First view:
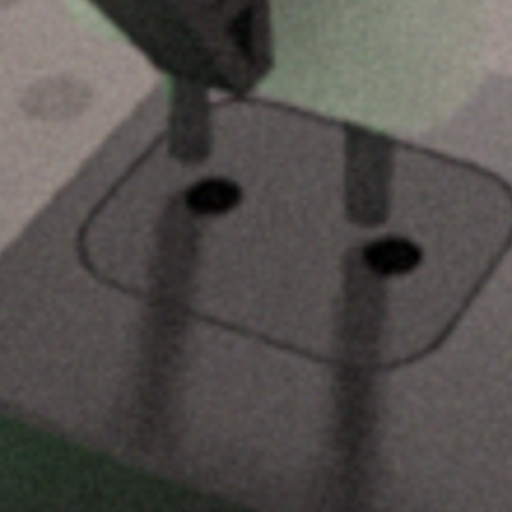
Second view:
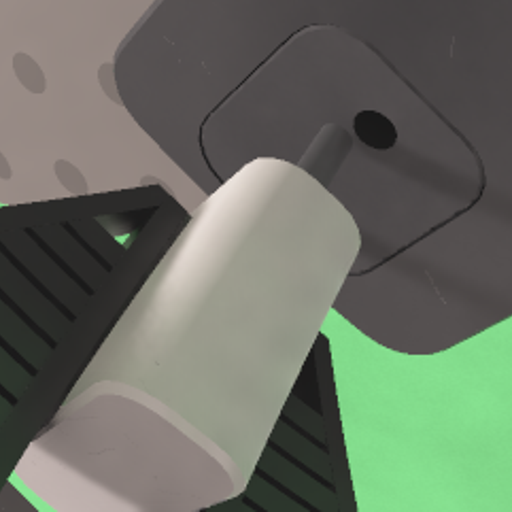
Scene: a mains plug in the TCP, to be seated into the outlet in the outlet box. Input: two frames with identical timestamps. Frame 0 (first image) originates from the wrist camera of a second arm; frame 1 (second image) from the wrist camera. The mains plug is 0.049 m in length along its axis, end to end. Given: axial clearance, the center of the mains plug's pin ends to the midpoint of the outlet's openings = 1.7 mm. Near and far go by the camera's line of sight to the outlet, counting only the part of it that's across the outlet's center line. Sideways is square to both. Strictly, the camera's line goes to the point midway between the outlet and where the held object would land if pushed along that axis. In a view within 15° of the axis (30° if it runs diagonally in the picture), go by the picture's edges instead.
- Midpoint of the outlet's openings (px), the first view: (301, 225)
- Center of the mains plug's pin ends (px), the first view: (278, 184)
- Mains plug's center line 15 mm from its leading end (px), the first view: (272, 57)
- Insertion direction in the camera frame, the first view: [0.00, 0.70, 0.72]
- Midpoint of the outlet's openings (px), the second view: (331, 163)
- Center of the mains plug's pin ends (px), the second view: (296, 170)
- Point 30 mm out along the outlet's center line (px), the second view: (226, 334)
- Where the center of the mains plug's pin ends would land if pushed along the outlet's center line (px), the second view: (301, 162)
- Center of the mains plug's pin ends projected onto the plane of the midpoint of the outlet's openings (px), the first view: (279, 197)
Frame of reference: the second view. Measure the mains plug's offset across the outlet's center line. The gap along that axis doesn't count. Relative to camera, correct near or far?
Near
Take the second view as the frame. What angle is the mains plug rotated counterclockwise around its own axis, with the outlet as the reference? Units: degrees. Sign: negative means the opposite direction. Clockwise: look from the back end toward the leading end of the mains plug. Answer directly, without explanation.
0
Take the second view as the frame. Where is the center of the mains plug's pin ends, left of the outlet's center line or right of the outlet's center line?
Left
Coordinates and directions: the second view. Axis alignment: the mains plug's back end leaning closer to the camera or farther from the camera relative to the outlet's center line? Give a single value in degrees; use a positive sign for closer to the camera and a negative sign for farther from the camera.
1
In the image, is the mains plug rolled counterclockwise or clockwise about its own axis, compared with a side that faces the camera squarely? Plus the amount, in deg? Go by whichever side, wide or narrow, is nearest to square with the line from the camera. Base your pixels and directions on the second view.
11 deg clockwise
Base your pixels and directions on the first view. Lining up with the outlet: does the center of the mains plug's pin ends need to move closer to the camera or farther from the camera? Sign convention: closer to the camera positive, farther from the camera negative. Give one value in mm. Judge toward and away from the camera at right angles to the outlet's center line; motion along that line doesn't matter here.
4.1
